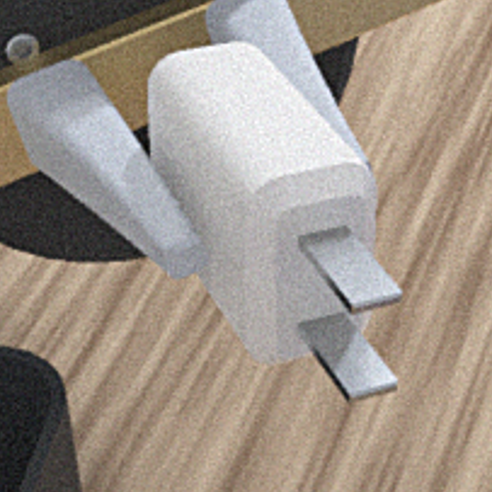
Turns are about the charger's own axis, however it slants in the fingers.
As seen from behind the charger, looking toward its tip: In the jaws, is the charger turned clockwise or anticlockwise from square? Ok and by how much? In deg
13.9° anticlockwise
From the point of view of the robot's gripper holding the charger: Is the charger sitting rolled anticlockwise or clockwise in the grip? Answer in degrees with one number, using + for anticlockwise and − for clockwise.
13.9
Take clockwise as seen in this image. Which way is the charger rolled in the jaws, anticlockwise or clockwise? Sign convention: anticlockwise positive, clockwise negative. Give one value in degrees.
-13.9
